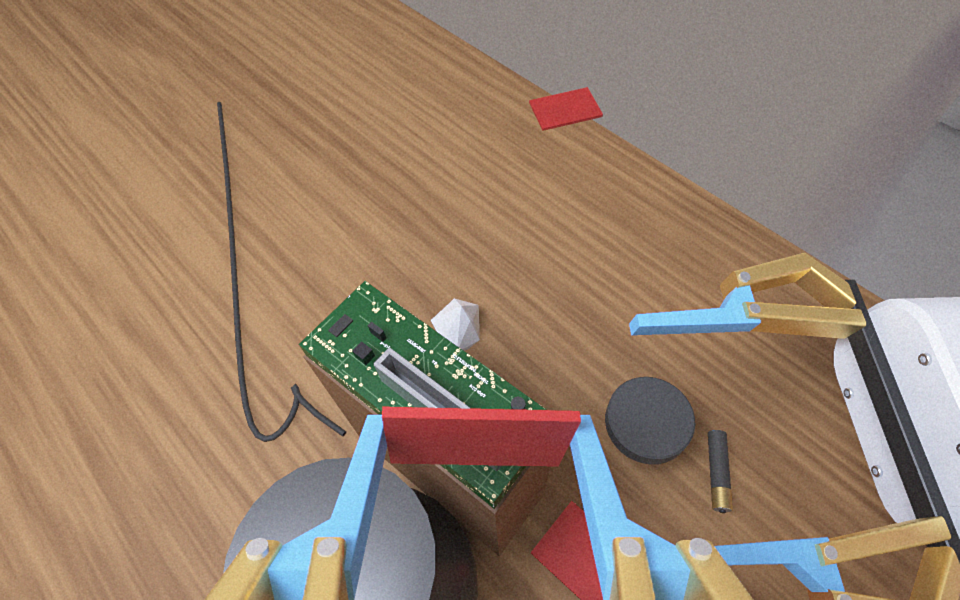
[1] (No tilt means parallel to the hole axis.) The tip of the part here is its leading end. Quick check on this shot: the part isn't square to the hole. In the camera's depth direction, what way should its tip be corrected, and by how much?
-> Away from the camera, 2.2°
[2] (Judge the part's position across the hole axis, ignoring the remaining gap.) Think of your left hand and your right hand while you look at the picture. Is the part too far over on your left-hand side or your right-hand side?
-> It's too far over on the right-hand side.
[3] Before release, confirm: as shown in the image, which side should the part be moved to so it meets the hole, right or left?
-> Left
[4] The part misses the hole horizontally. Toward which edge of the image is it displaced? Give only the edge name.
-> right
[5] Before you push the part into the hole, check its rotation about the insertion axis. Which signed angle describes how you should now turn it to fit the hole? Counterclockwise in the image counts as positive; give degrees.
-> -38.8°
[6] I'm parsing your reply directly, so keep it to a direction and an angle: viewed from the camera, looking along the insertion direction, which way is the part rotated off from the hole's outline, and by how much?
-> counterclockwise 38.8°
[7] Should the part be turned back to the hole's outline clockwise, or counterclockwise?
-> clockwise
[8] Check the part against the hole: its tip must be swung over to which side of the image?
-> Right
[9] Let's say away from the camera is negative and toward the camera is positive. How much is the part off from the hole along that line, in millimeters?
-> +29 mm
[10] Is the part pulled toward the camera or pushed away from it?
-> pulled
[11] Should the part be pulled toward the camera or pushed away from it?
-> pushed
